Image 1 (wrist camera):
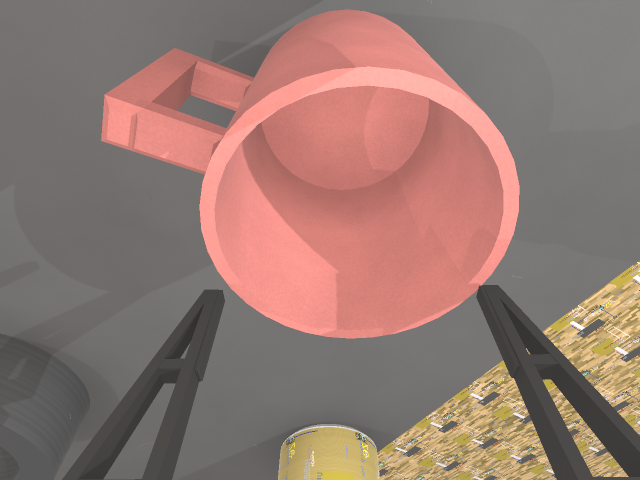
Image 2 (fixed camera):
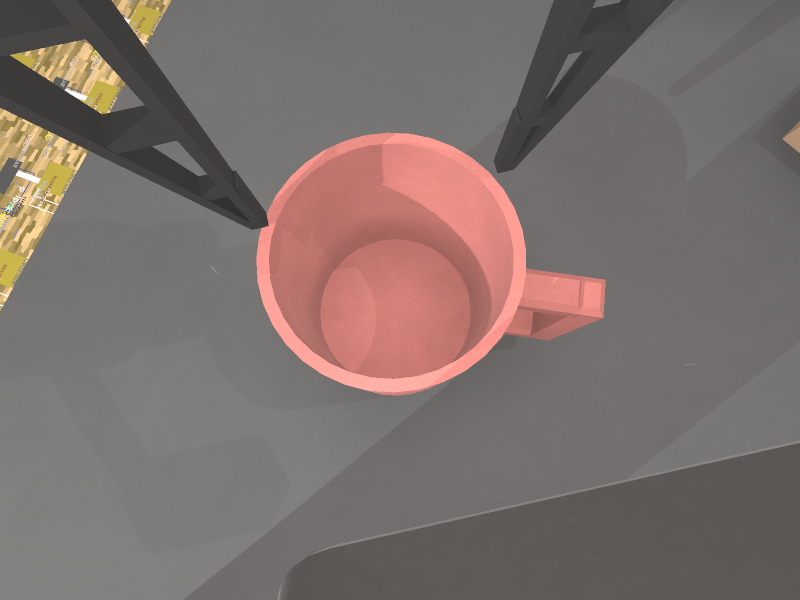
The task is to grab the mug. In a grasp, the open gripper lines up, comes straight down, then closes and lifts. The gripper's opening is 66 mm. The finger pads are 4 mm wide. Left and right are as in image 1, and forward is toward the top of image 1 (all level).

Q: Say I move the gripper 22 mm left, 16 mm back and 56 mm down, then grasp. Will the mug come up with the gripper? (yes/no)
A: no

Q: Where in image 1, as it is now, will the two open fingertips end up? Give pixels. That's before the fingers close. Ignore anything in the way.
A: [202, 228] and [370, 225]

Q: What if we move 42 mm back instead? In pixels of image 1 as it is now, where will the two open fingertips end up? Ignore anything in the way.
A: [241, 392] and [448, 390]

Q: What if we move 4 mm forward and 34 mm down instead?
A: [243, 215] and [448, 211]

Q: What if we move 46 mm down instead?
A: [250, 205] and [437, 201]

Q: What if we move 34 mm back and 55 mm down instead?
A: [260, 265] and [420, 262]
